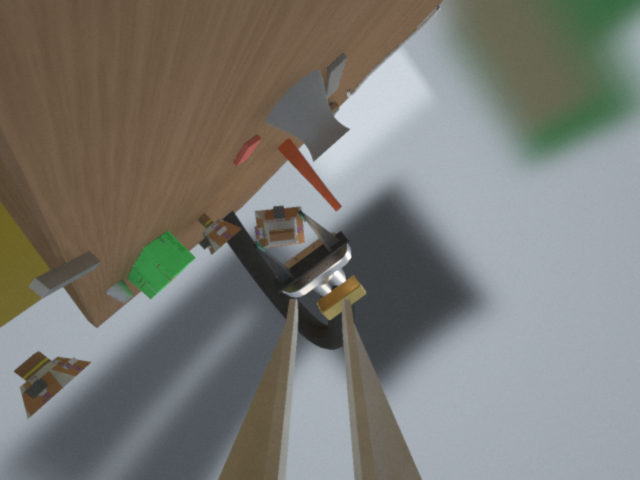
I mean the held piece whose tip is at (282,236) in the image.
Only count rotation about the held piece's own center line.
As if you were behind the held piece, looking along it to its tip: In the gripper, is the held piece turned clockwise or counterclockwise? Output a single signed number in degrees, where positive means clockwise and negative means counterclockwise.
-30.7

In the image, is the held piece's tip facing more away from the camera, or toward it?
toward
